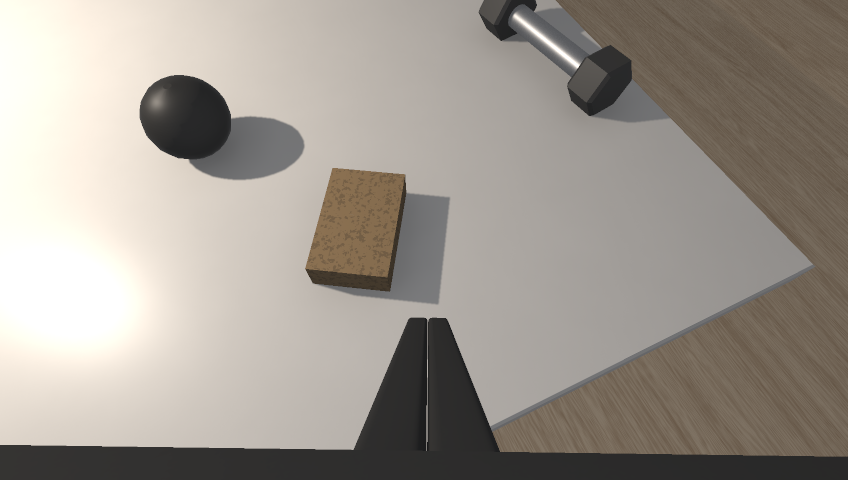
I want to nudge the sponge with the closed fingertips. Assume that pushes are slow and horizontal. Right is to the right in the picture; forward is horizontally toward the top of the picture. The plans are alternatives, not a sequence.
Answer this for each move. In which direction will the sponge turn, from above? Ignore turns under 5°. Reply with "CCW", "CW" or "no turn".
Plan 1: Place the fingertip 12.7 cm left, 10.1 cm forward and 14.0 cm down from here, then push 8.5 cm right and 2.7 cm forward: CCW
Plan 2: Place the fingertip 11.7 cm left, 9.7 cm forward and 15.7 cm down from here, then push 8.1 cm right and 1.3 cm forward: CCW
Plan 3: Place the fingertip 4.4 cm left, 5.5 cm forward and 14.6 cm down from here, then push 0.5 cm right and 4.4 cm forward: CCW
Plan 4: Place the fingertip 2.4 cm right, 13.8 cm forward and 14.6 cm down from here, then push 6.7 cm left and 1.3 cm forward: CCW
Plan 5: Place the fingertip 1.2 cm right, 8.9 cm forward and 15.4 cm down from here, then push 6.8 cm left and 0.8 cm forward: CW
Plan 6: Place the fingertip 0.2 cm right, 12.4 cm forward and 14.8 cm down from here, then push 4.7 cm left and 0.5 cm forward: no turn
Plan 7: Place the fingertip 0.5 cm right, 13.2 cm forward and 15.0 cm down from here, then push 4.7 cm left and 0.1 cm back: no turn
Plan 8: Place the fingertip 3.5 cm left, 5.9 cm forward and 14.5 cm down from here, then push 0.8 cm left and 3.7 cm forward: no turn
